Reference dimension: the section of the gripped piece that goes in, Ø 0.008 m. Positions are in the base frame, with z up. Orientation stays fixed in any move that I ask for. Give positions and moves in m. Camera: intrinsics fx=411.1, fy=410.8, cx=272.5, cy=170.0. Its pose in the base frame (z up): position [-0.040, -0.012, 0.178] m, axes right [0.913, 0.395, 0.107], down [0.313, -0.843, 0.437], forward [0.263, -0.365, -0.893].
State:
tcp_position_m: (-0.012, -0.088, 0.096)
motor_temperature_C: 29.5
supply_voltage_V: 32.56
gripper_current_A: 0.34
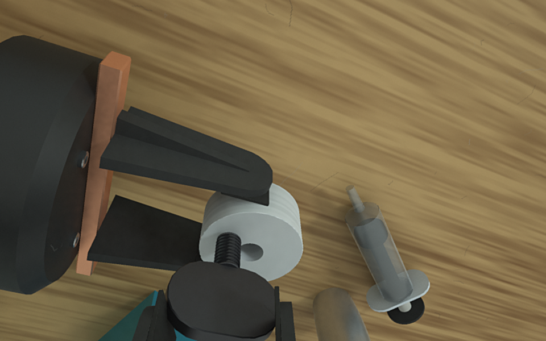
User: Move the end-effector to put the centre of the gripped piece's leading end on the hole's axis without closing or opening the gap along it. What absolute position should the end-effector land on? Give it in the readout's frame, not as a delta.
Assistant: (-0.003, -0.092, 0.095)
